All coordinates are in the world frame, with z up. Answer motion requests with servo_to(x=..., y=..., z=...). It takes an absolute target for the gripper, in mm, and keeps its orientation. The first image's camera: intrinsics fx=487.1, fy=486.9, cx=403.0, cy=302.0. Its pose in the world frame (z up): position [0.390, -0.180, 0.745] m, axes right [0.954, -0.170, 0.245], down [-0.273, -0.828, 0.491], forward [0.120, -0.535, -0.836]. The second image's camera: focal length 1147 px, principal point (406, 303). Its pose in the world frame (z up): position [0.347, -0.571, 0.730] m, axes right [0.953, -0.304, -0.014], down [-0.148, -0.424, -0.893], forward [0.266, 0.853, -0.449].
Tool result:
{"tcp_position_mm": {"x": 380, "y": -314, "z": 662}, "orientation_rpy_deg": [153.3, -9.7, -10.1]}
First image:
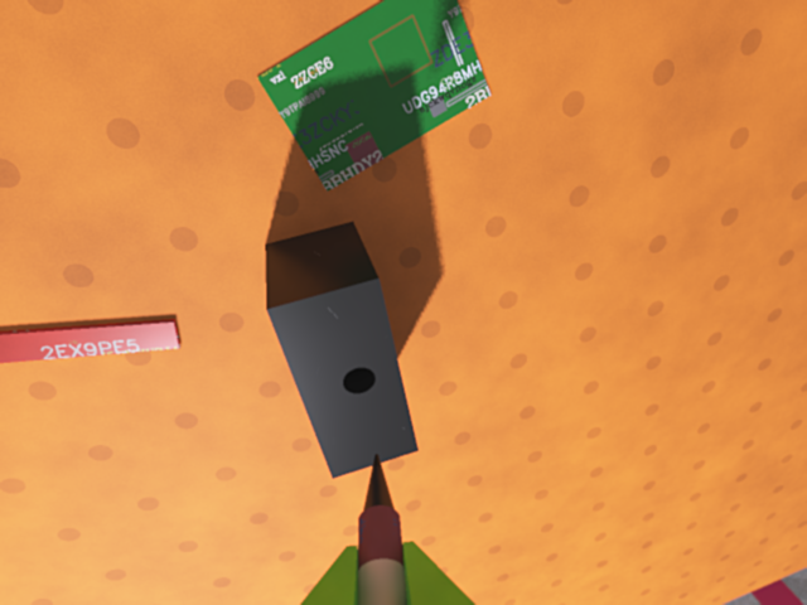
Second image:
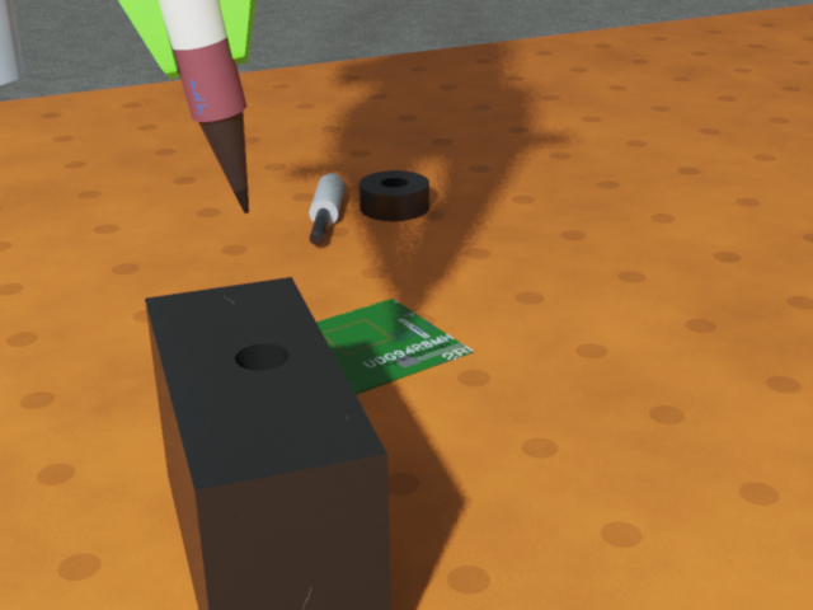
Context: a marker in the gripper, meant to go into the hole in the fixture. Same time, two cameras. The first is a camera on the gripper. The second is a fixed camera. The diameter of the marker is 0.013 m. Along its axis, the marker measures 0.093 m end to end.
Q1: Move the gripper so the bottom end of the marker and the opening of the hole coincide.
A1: servo_to(x=381, y=-313, z=622)
